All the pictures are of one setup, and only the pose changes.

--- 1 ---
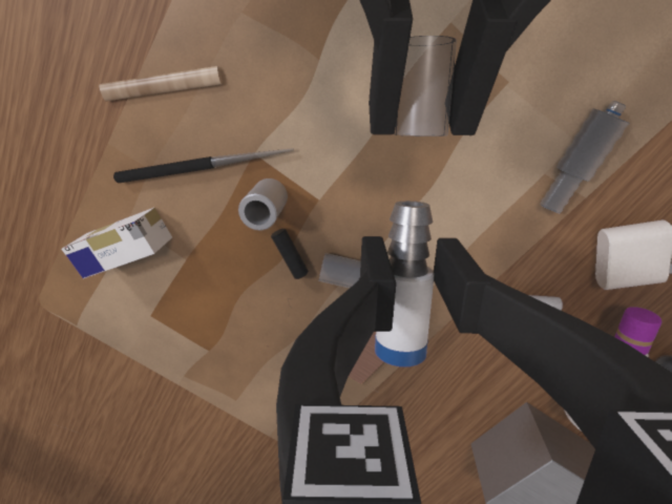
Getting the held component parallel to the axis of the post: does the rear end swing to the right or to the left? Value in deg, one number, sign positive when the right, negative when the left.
1
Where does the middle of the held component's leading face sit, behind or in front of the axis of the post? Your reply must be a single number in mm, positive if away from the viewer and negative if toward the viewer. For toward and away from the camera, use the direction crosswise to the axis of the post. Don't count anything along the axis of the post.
-2.1
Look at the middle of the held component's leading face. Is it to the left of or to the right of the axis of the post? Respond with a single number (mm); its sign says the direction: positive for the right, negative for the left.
0.6
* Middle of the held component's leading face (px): (419, 135)
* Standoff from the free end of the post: 24.0 mm

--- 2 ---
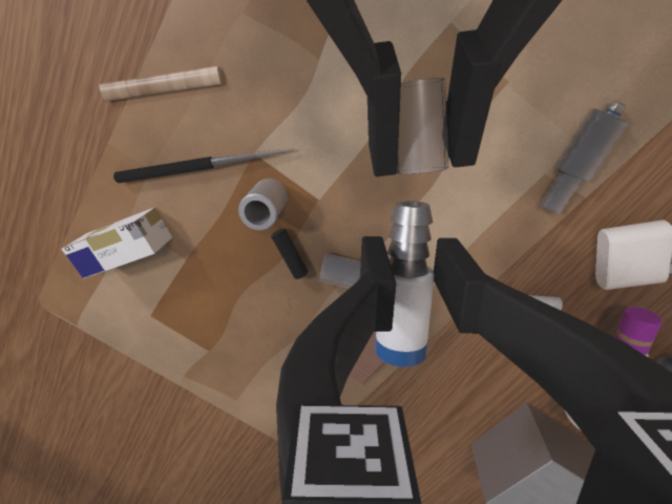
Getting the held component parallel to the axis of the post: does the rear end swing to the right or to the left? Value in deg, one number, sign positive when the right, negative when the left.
8
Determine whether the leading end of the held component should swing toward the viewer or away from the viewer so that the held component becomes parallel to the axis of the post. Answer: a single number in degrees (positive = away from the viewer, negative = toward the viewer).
1
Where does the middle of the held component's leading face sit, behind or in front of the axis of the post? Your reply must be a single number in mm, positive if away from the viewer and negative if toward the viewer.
-1.0
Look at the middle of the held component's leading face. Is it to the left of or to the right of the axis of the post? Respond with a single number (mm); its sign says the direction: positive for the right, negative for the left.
2.2
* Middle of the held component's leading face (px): (421, 170)
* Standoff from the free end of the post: 12.2 mm

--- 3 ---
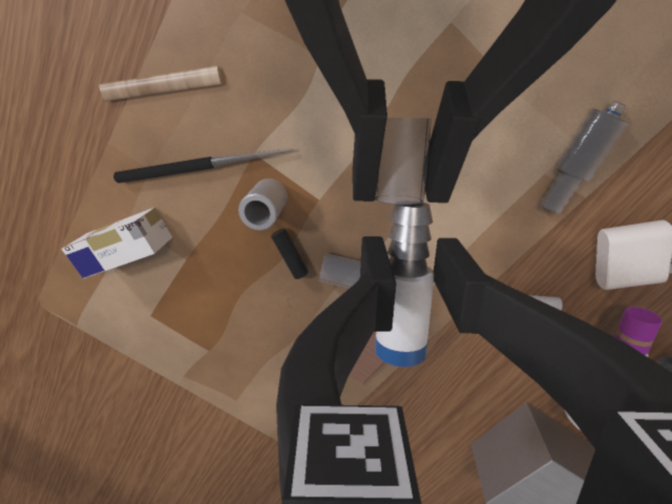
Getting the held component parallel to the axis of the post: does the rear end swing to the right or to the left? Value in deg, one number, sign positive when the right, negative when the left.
0
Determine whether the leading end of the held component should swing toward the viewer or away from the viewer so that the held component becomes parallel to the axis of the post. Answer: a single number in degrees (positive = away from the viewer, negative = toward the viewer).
0
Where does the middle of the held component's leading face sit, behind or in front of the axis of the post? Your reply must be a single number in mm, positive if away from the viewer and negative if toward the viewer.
1.8
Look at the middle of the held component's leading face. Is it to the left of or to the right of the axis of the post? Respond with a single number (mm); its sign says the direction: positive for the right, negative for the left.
-5.0
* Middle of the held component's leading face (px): (398, 199)
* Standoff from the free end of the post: 1.0 mm

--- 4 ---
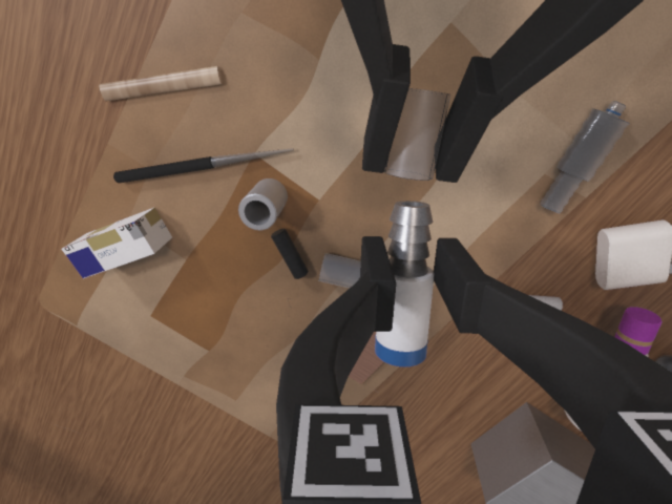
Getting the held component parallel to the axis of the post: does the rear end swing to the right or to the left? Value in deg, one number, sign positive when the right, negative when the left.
-7
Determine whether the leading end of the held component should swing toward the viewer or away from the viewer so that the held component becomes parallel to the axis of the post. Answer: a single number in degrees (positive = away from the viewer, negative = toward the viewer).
-1
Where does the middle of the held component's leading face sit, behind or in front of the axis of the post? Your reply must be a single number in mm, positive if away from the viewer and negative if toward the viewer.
3.6
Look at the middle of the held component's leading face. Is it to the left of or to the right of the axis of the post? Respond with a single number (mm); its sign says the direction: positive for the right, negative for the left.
-2.6
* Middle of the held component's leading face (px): (407, 174)
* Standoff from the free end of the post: 9.9 mm

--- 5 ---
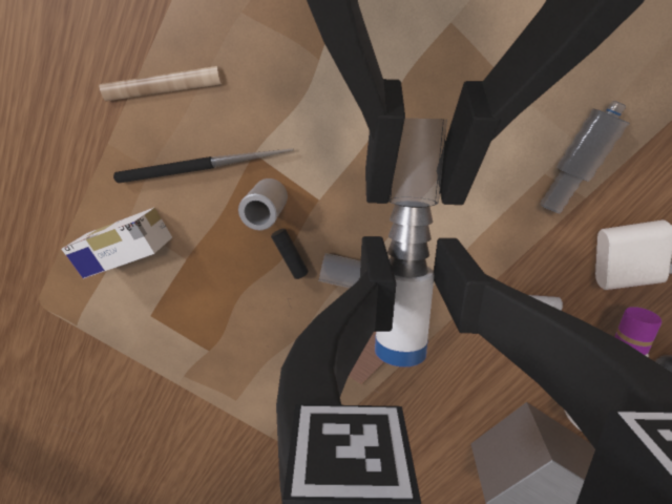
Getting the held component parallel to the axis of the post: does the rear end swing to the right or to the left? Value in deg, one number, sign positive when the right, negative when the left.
0
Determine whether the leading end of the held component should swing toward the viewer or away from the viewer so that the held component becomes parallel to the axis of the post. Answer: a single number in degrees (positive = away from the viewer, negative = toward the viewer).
0
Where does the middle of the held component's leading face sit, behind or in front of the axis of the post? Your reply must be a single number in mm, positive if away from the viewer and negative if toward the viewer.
0.0
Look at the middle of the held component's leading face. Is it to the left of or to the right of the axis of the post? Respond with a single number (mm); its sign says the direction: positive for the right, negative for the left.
0.0
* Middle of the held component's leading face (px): (412, 201)
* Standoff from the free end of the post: 0.9 mm

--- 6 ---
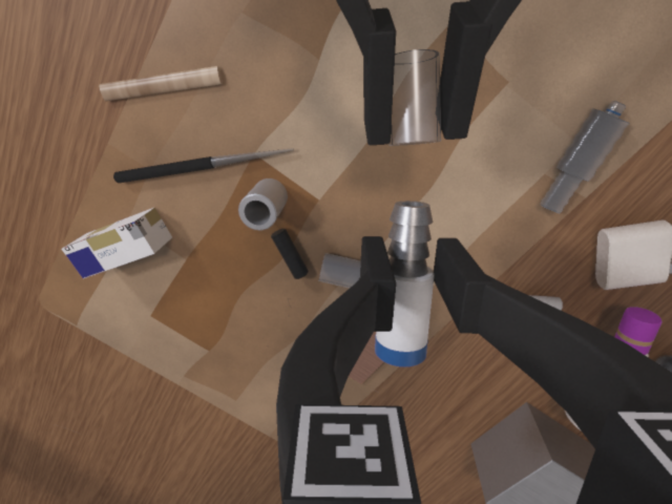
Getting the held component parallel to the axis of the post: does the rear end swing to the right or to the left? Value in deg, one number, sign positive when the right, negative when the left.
6
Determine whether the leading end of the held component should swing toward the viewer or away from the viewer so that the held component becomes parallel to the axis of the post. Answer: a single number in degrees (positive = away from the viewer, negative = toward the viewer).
6
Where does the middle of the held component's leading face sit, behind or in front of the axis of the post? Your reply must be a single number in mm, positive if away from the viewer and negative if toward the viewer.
4.3
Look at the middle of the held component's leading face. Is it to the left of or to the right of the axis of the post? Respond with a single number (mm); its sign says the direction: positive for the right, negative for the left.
-0.9
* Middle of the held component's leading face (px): (414, 143)
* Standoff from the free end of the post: 20.9 mm

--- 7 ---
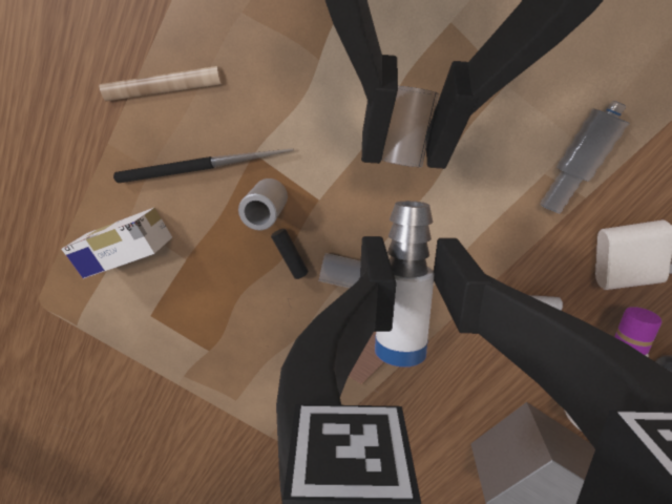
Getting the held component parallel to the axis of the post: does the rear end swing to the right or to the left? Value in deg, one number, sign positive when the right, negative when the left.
-8
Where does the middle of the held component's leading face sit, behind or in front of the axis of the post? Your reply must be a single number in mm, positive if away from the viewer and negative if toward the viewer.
26.0
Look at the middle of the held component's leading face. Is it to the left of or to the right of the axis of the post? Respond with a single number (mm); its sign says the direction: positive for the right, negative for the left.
-5.8
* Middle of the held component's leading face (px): (400, 163)
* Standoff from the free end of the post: 11.7 mm

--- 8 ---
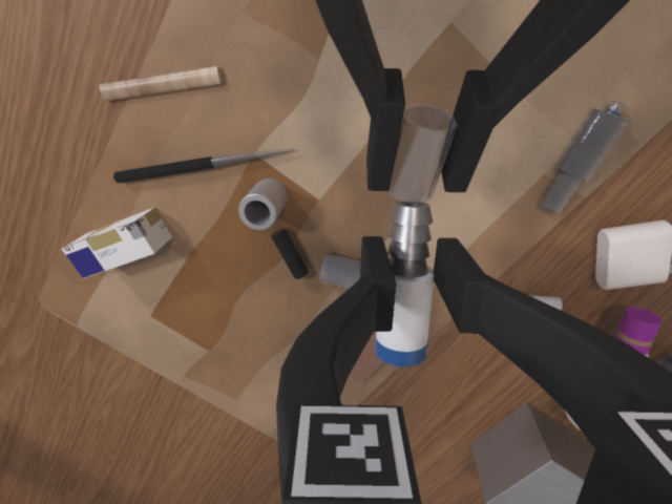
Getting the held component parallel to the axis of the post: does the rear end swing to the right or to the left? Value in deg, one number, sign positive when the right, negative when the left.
-11
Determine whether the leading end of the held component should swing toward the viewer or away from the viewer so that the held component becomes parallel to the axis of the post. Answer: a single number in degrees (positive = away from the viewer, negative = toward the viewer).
-25
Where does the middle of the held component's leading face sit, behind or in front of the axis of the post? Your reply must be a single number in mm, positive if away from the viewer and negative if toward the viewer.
7.3
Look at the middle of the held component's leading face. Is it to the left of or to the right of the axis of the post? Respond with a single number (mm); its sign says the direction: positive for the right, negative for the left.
-1.8
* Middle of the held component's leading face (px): (408, 188)
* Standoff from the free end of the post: 4.4 mm
